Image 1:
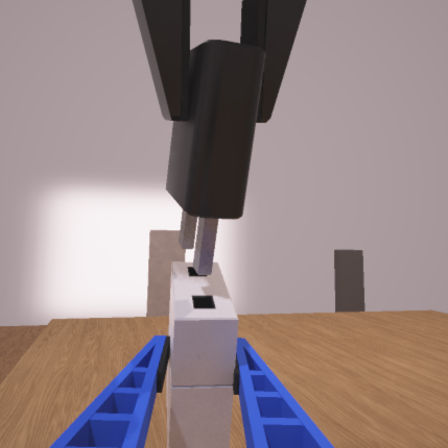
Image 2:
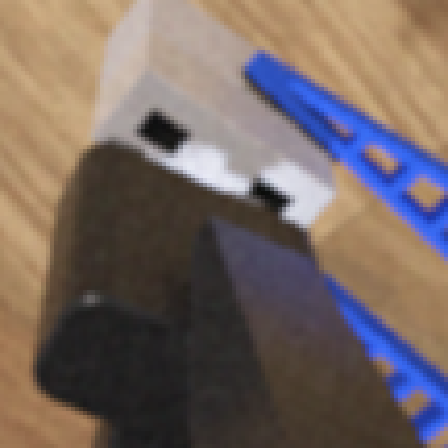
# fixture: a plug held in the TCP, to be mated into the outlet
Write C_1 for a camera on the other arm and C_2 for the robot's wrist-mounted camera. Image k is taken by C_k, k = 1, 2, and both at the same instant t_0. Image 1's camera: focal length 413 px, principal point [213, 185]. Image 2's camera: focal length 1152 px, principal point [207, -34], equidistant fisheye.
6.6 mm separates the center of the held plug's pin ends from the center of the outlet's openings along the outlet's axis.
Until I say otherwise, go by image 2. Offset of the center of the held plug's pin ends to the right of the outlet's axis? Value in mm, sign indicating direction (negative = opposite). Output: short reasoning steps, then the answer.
Leading end at [182, 177], outlet at [215, 167]
Gap along the axis ≈ 6.6 mm
Pushed straight in, it lands at [182, 159]
Its miss has a component of 33.1 px to the left
Scale that way ≈ 5.88 px/mm
Offset = 33.1 / 5.88 = 5.6 mm
Answer: -5.6
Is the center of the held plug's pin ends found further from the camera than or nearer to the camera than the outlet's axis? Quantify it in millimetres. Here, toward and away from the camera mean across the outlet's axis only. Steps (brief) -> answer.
Image 2: leading end at [182, 177], outlet at [215, 167]
Image 1: leading end at [193, 258], outlet at [200, 285]
Let g be the gap along the axis, d the offset away from image 2's camera, and s the offset to the right in image 2
s ≈ -5.6 mm
In image 2 it looks 1.5 mm out along the axis: 0.47 g + 0.88 d + 0.03 s = 1.5
In image 1 it looks 8.2 mm out along the axis: 0.92 g - 0.27 d - 0.29 s = 8.2
Solving: g = 6.7 mm, d = -1.7 mm
Answer: 1.7 mm nearer
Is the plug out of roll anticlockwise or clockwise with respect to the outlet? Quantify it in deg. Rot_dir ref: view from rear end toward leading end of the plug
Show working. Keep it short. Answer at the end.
Across its leading end, its midline runs from [104, 142] to [257, 211]
Matched to the outlet, that would run from [111, 132] to [250, 221]
So it's rolled about 9° anticlockwise
Answer: 9° anticlockwise
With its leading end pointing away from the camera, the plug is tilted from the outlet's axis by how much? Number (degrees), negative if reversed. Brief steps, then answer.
If it were straight, the plug would be seen about 29° from end-on
It's seen about 25° from end-on
Its rear end leans 29 - 25 = 4° nearer to the camera, so its leading end points further from the camera
Answer: 4
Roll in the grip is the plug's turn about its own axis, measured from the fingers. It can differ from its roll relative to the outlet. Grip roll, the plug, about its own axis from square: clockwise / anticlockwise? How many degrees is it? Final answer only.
0°
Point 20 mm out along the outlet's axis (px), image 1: [203, 221]
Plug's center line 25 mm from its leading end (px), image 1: [203, 179]
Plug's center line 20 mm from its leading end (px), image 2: [186, 234]
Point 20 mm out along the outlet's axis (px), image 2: [218, 227]
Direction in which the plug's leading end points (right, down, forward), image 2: [-0.05, -0.25, 0.97]
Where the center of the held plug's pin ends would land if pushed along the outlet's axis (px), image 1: [192, 278]
